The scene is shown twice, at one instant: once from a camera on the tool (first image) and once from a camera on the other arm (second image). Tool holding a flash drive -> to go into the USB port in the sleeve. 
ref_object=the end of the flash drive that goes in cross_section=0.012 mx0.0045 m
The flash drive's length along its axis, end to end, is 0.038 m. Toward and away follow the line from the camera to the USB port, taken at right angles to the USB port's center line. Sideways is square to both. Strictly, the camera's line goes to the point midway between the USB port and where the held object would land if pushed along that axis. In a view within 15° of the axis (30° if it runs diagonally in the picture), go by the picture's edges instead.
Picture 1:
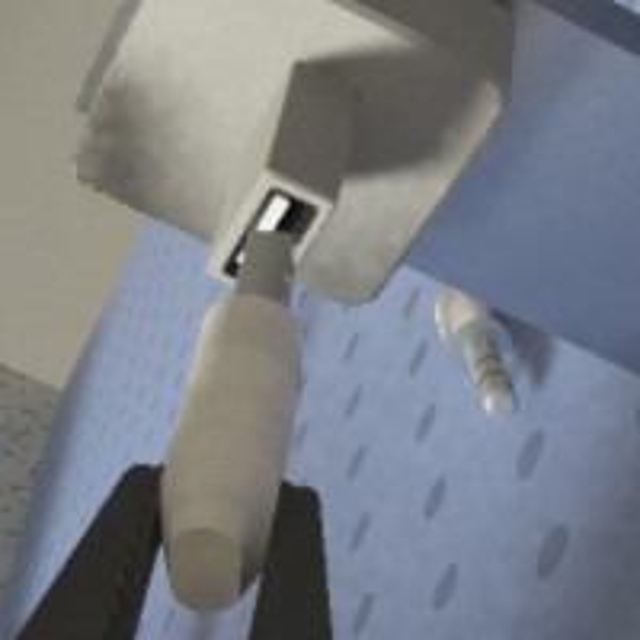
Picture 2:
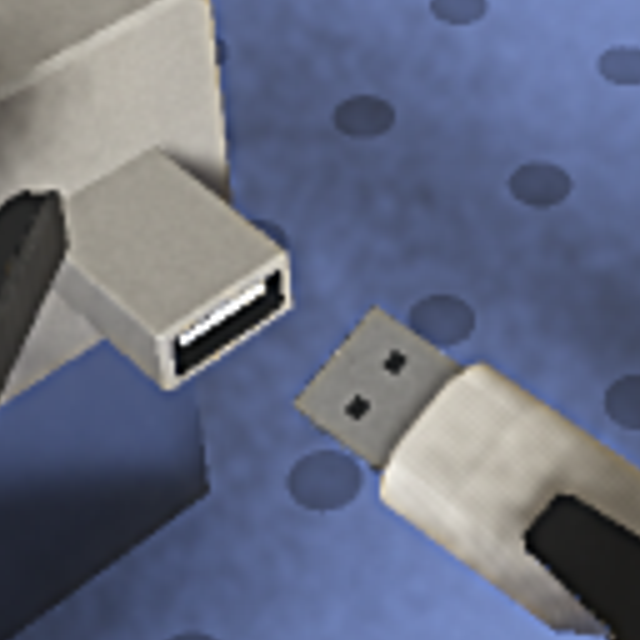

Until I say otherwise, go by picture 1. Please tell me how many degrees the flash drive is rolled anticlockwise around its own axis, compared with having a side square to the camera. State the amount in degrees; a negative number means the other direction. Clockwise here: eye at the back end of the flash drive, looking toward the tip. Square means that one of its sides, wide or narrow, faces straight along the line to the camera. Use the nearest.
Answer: 7.1
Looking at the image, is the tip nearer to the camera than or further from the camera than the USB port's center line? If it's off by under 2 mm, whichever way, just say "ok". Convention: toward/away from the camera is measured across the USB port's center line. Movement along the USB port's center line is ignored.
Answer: Nearer
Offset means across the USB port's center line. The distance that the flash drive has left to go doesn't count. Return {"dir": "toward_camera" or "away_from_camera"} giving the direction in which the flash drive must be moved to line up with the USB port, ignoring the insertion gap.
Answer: {"dir": "away_from_camera"}
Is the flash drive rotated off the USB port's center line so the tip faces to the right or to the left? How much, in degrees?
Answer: 0.7° left
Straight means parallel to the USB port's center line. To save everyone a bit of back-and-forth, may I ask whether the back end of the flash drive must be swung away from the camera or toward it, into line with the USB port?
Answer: Away
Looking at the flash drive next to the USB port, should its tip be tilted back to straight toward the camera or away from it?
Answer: Its tip should be tilted back toward the camera.
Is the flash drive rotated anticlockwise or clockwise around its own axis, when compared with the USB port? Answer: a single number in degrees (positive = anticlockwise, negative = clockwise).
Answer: 22.1
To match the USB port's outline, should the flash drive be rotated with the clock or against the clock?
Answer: with
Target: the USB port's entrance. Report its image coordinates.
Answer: (269, 240)
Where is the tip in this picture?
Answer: (269, 281)
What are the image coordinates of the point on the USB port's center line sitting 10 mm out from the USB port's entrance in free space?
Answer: (253, 304)
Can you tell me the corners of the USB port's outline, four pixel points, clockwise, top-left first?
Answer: (272, 187), (317, 209), (266, 291), (223, 271)
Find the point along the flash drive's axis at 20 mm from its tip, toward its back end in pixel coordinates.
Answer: (239, 418)
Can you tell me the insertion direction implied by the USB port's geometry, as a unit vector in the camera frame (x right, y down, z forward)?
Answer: [0.12, -0.65, 0.75]
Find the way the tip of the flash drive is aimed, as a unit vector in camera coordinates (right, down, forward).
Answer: [0.09, -0.61, 0.79]
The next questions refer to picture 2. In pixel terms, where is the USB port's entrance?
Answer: (229, 322)
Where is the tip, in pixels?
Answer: (339, 362)
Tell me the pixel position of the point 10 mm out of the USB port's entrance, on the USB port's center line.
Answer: (298, 381)
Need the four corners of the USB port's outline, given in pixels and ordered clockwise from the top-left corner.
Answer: (174, 341), (278, 271), (281, 305), (179, 375)
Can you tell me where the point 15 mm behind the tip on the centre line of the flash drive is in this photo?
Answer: (458, 448)
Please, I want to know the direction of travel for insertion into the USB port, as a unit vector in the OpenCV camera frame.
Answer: [-0.74, -0.49, 0.47]
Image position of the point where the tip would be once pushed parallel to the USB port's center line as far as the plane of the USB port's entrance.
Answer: (263, 299)
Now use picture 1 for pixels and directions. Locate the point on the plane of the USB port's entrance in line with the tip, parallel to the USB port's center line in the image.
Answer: (286, 212)
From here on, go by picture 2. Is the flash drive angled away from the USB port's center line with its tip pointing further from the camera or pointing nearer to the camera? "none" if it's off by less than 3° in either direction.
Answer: none
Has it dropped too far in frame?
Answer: No
